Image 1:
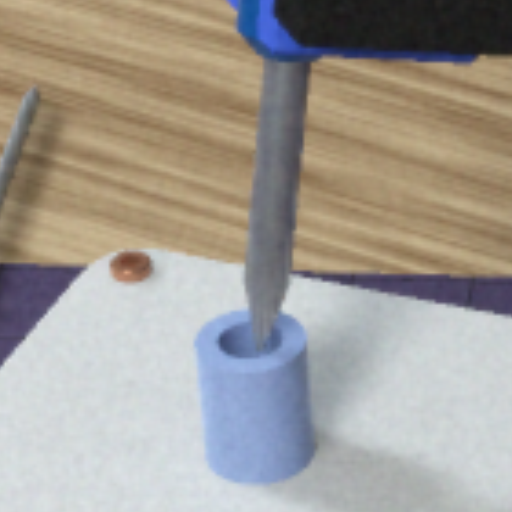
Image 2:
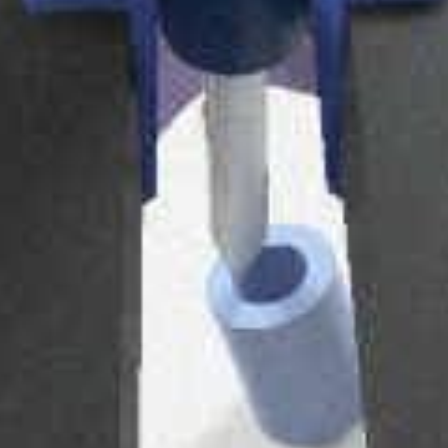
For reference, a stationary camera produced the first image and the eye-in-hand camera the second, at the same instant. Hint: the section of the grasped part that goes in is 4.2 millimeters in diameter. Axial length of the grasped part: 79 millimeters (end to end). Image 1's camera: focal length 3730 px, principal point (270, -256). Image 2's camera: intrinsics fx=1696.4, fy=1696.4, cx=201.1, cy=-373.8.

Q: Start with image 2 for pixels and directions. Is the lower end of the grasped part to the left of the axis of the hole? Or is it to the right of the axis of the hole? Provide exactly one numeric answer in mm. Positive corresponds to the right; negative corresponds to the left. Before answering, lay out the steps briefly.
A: Lower end at (239, 282), hole at (269, 274)
Gap along the axis ≈ 0.3 mm
Pushed straight in, it lands at (240, 285)
Its miss has a component of 31.0 px to the left
Scale that way ≈ 13.68 px/mm
Offset = 31.0 / 13.68 = 2.3 mm
So: -2.3

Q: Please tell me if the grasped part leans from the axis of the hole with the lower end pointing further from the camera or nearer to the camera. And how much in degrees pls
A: further, 16°
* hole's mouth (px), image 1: (250, 340)
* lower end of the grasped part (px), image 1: (260, 350)
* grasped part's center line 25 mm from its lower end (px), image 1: (286, 75)
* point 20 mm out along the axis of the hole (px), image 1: (233, 147)
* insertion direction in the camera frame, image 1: [0.07, 0.90, 0.42]
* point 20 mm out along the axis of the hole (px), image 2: (188, 60)
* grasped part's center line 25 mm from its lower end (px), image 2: (235, 55)
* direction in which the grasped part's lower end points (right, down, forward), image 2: [0.03, 0.81, 0.58]
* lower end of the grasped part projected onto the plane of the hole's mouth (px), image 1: (260, 352)
